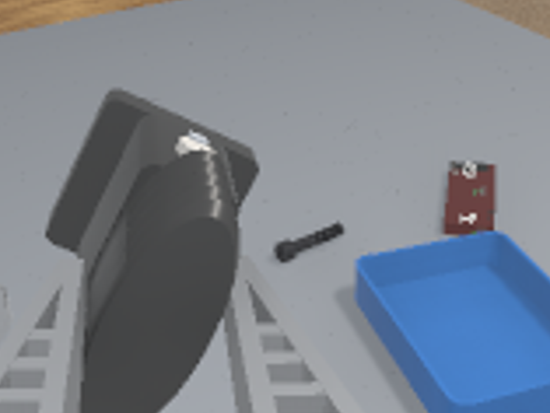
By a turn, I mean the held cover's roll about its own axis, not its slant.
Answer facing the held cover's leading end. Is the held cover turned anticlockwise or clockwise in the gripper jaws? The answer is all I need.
anticlockwise
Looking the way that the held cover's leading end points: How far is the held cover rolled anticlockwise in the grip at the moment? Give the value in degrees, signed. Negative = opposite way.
-26
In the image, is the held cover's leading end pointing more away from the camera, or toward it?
away
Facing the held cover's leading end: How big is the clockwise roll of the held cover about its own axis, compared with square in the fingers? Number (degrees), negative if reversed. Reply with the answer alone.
-26
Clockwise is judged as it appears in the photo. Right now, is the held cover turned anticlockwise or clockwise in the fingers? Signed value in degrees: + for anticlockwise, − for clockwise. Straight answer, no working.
-26
